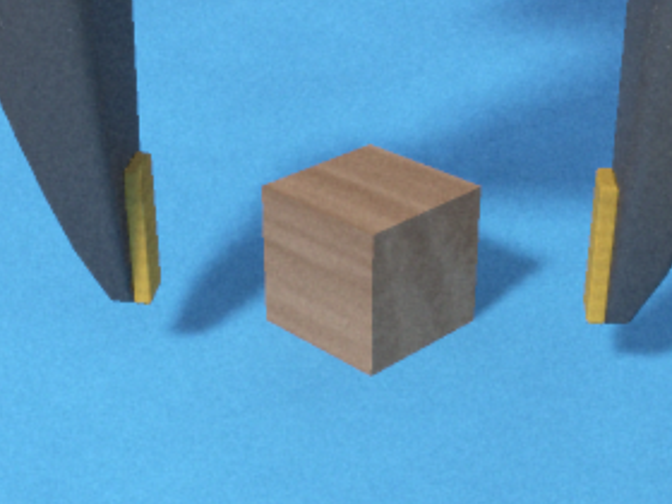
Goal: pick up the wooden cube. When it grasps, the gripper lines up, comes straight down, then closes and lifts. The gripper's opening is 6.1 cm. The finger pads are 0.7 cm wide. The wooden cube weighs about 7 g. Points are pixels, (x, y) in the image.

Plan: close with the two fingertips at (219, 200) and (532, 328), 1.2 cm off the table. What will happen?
It's held firmly, and lifts cleanly.
